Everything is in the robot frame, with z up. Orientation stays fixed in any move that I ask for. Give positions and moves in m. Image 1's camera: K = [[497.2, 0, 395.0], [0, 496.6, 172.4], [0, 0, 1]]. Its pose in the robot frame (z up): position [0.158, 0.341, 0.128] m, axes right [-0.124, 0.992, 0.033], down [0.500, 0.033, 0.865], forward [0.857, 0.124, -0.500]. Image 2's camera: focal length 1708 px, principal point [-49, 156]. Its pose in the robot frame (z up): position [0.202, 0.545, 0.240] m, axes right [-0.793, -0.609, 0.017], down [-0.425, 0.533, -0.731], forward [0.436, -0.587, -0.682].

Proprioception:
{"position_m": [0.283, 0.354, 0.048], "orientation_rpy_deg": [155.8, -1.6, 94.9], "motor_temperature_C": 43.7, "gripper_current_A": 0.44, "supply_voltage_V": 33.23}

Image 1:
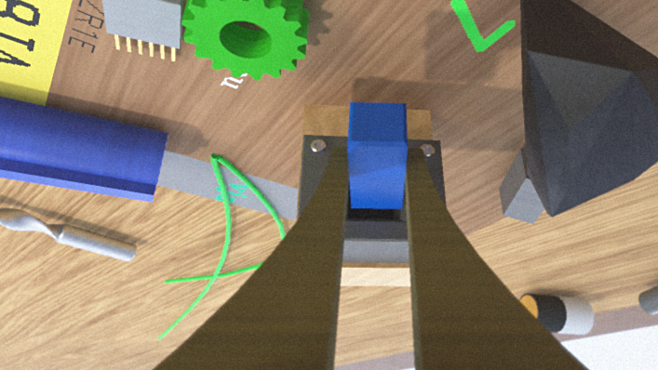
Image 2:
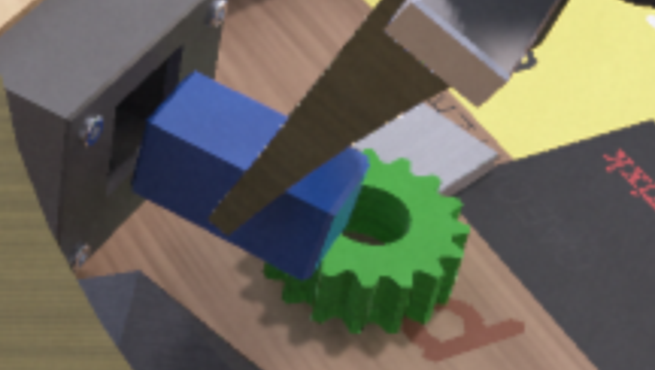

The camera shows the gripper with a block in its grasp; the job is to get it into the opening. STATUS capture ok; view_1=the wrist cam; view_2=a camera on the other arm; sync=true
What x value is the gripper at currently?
0.283
